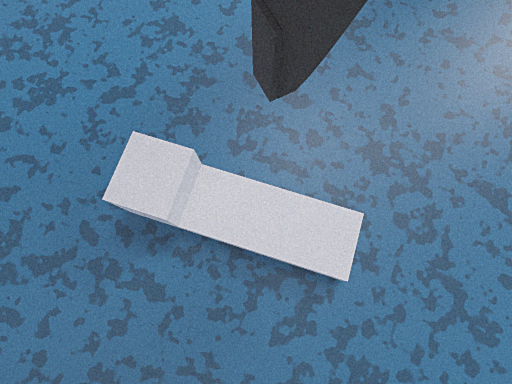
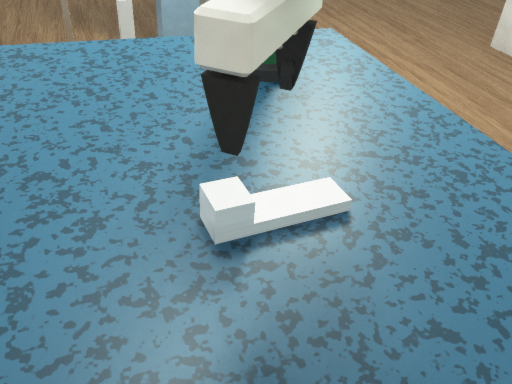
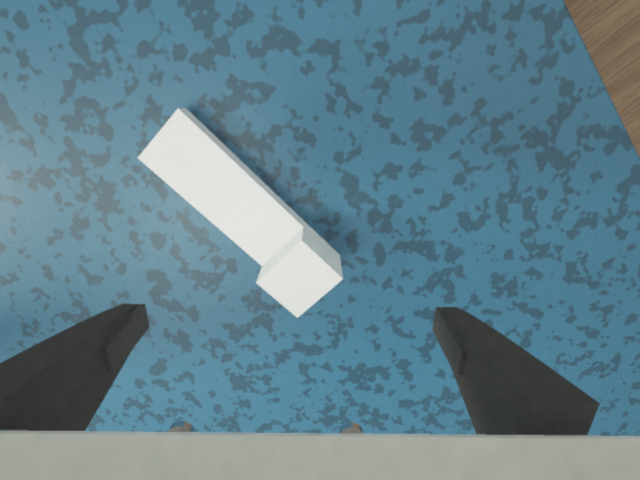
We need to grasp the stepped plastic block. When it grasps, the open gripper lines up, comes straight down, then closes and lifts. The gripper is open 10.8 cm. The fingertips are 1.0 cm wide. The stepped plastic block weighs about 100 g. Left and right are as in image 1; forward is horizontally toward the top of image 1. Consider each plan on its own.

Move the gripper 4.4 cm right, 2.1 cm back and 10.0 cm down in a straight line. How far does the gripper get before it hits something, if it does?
All the way

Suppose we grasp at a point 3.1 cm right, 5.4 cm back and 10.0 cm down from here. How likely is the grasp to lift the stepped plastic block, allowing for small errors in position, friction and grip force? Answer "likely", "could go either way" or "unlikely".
unlikely

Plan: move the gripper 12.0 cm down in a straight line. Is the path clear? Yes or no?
No

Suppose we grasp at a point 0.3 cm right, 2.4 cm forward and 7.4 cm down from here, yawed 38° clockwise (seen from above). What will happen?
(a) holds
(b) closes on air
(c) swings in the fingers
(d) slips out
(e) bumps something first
b

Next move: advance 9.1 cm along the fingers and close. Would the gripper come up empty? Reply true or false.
true

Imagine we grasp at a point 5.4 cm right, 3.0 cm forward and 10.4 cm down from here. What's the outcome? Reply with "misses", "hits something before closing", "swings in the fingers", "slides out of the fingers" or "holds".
hits something before closing

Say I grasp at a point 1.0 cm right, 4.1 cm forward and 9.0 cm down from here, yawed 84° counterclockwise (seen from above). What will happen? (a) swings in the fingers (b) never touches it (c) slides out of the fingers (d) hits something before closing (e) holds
c

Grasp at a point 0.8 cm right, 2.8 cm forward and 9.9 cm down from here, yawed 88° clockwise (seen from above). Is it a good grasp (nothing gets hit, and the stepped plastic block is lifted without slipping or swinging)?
No

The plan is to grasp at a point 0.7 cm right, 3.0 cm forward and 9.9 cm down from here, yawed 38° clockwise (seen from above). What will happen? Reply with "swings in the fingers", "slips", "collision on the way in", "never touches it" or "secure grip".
secure grip

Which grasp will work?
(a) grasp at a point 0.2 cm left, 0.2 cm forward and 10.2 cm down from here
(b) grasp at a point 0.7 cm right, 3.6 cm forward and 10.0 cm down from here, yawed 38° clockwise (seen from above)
(b)

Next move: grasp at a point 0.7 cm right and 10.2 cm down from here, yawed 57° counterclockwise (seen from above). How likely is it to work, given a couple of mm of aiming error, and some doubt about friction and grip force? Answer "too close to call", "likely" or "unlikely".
too close to call

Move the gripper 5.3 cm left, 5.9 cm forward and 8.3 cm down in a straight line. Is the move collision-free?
Yes
